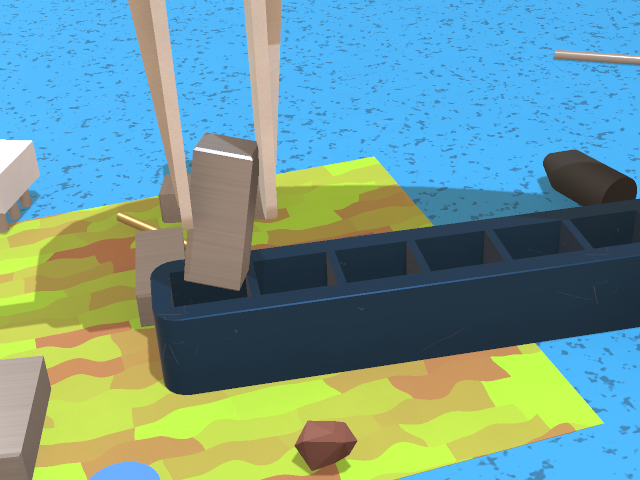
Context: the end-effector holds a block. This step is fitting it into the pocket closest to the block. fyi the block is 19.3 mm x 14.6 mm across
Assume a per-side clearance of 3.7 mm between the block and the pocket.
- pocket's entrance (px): (209, 284)
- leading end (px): (216, 276)
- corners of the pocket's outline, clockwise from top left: (169, 272), (244, 262), (251, 296), (172, 307)
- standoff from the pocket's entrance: 2 mm
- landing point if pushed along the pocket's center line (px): (217, 282)
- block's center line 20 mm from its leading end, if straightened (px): (210, 226)

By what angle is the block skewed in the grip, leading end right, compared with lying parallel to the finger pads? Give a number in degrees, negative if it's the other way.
-10.0

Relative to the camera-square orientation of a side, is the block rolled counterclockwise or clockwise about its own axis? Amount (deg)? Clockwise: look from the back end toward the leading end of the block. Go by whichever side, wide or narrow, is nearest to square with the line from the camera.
11.5 degrees clockwise

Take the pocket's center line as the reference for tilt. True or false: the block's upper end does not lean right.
false

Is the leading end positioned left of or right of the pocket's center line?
right

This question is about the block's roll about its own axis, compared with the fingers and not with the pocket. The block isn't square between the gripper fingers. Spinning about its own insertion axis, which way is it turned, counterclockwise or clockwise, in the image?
clockwise

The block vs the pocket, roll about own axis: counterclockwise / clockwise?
clockwise

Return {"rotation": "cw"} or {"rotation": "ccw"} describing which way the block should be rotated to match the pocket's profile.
{"rotation": "ccw"}

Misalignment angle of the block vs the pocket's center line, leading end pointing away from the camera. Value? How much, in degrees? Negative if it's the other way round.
-0.8

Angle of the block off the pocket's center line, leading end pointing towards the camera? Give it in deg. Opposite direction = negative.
+0.8
